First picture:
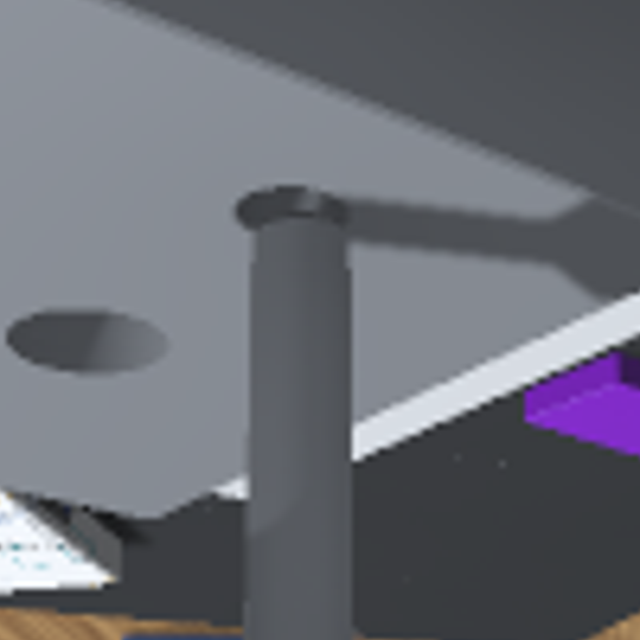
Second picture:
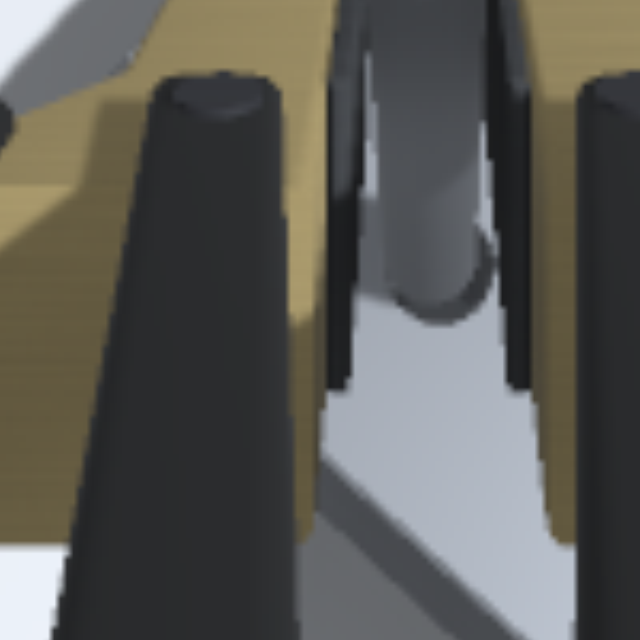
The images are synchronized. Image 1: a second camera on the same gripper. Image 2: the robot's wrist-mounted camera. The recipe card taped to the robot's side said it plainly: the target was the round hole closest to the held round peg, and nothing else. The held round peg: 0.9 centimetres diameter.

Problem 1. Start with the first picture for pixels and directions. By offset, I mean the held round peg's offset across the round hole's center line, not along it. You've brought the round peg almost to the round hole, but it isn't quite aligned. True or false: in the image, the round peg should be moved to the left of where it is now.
True

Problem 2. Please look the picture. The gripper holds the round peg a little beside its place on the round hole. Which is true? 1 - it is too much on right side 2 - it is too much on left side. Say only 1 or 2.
1

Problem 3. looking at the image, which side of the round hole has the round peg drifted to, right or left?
right

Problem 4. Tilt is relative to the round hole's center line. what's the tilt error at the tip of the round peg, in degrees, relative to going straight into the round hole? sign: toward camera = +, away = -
+2.1°

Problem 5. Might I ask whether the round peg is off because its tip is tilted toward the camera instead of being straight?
Yes
